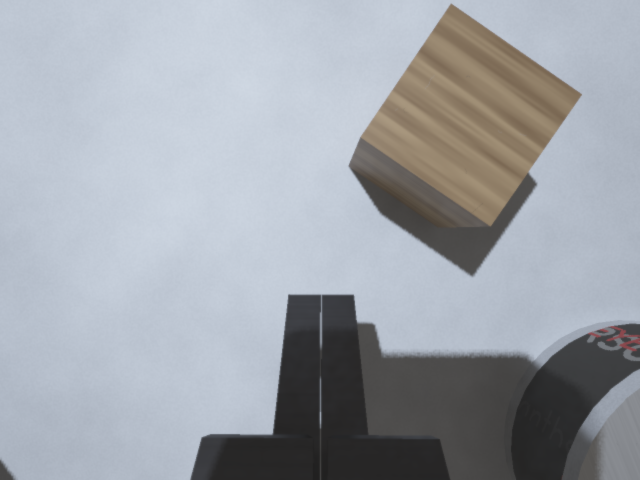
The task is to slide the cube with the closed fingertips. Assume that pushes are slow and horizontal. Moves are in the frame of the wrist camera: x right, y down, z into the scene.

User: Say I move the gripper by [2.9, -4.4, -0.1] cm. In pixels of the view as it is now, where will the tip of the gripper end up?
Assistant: [426, 160]

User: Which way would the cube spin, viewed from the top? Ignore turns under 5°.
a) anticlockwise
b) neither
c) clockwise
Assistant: b

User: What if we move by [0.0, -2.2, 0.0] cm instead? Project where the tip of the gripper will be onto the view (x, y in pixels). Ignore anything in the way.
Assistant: [321, 241]

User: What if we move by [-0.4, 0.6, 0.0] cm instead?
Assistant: [308, 342]

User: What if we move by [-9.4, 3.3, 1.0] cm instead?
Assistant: [12, 422]
